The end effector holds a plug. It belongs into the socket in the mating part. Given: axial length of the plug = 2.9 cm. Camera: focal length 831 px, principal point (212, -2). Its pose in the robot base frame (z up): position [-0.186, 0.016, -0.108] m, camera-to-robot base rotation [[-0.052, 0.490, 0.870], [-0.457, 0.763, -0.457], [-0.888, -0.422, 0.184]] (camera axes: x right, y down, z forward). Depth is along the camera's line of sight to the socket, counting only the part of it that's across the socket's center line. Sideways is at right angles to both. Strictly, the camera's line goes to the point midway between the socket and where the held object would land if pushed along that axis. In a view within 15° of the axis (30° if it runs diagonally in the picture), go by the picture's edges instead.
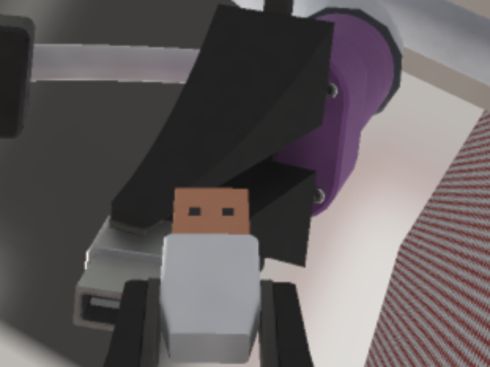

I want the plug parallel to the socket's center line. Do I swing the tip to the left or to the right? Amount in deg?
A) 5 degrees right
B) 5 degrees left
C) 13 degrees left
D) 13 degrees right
D

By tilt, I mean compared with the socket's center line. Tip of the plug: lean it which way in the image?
Right

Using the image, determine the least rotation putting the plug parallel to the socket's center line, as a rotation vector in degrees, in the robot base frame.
[7, 12, 16]

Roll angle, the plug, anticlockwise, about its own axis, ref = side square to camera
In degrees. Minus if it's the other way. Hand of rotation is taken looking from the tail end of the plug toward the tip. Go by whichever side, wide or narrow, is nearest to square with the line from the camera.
0

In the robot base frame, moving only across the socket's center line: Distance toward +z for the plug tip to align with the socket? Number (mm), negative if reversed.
6.9

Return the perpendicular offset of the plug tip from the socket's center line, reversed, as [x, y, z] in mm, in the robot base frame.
[18.2, 24.6, 6.9]

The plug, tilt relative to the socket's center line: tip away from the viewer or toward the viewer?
Toward

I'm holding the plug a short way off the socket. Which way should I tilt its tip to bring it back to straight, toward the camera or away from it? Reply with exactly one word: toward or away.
away

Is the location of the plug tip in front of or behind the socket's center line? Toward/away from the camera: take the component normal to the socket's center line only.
In front

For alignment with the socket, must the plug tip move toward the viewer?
No

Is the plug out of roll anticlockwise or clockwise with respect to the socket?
Anticlockwise

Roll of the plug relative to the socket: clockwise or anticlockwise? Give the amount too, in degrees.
Anticlockwise, 4 degrees
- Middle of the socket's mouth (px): (115, 311)
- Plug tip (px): (211, 197)
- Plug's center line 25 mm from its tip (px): (209, 321)
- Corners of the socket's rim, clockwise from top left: (82, 293), (150, 303), (148, 329), (80, 319)
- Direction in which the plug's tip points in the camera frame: [0.01, -0.48, 0.88]

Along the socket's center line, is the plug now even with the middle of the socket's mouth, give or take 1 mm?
No
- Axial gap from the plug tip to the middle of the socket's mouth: 6.9 mm
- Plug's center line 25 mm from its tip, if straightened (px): (190, 267)
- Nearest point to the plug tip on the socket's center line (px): (105, 332)
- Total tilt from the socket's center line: 21 degrees
